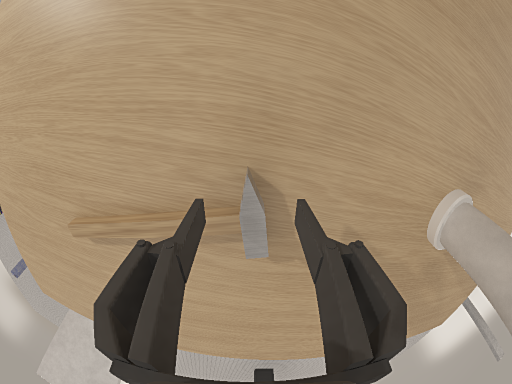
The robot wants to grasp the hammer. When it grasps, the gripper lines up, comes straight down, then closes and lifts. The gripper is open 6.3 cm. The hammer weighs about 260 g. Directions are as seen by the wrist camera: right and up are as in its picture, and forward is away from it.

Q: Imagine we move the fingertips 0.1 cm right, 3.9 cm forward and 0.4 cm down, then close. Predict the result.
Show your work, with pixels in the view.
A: Open fingertips: (216, 211) and (287, 211)
Their height above the table: 0.8 cm
Way in: a finger hits the hammer at (209, 225).
Answer: A finger hits the hammer on the way in.

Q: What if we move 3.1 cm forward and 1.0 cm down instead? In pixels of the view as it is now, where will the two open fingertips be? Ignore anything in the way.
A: (213, 220) and (288, 220)

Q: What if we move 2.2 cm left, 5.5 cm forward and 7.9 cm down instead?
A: (200, 281) and (261, 283)
